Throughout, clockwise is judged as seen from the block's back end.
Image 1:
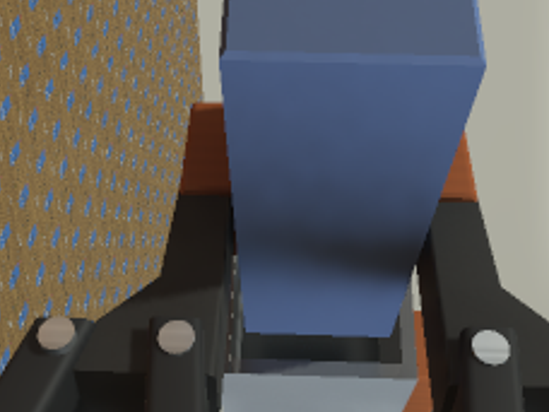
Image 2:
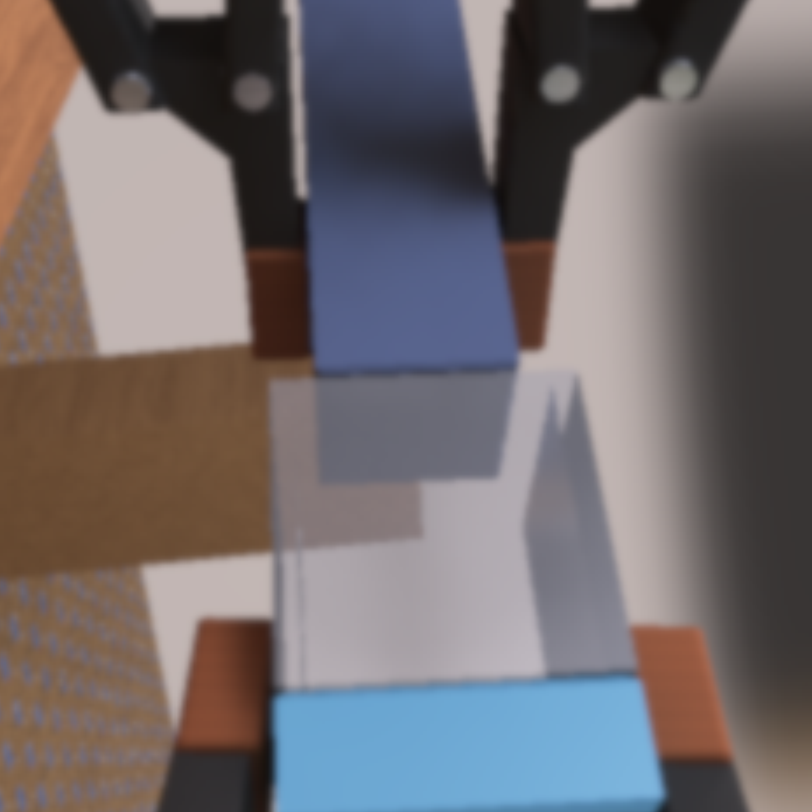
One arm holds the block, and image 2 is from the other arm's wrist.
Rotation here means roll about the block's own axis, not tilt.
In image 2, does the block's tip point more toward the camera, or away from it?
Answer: toward
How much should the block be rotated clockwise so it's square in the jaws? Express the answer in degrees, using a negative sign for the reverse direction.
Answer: 0
